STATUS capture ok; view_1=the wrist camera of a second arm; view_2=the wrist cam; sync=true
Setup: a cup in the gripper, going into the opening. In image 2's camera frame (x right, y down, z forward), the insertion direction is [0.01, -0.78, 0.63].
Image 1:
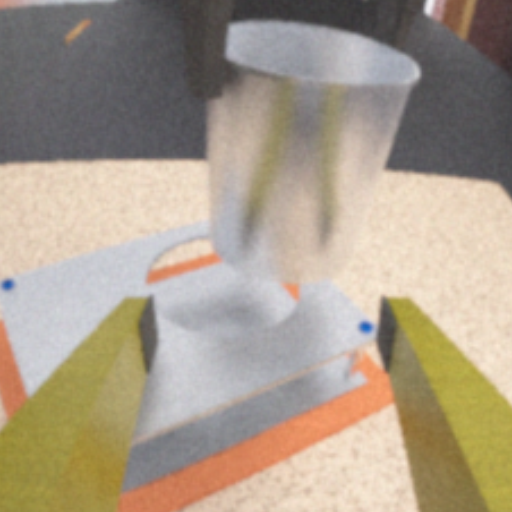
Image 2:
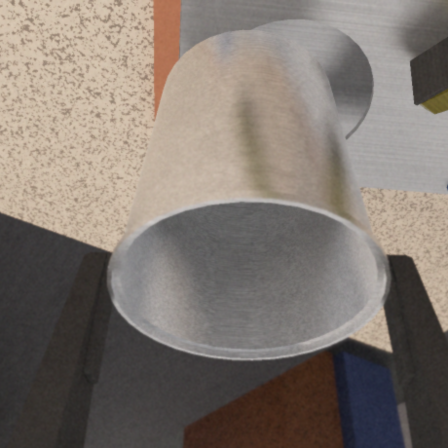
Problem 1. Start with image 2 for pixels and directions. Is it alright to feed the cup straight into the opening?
Not yet. Move the cup 13.8 mm right and 14.2 mm to the far side. Then guide it straight in.
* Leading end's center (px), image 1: (282, 236)
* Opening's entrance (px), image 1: (223, 279)
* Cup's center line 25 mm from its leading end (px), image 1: (291, 175)
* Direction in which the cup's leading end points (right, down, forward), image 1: [-0.11, 0.70, 0.70]
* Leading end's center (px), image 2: (246, 109)
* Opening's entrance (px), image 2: (288, 99)
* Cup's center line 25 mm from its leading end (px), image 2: (247, 164)
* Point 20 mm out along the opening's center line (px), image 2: (291, 136)
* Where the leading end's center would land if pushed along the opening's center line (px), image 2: (246, 68)
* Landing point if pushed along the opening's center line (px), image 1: (274, 284)
